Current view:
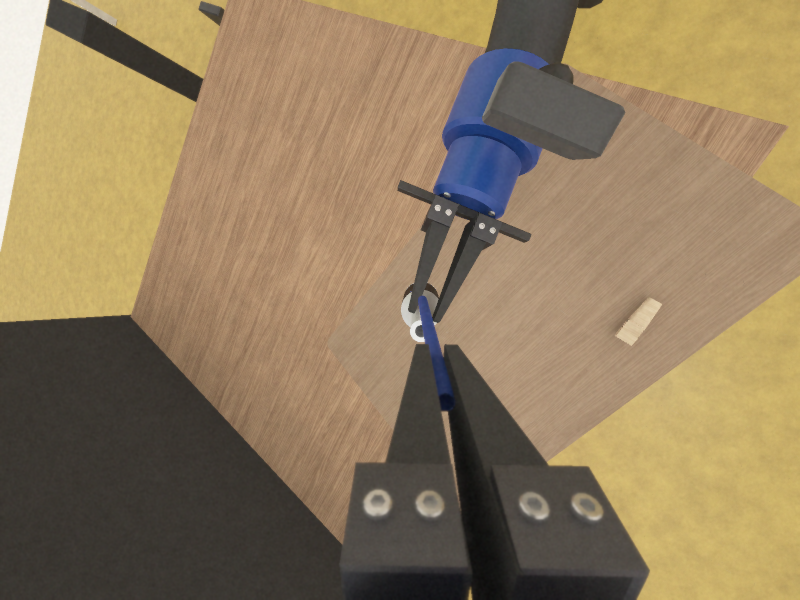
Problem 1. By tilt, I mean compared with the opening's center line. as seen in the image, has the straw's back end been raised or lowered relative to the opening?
it's been lowered.

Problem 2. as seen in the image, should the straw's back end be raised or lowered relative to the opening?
it should be raised.

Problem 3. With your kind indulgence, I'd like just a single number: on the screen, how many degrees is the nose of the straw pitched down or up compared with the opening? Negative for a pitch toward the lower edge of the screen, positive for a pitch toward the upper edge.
+2°

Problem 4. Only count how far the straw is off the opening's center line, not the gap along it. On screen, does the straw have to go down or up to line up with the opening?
Down

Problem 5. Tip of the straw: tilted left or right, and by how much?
Left by 3°

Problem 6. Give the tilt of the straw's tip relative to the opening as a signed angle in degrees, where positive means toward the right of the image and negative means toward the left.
-3°
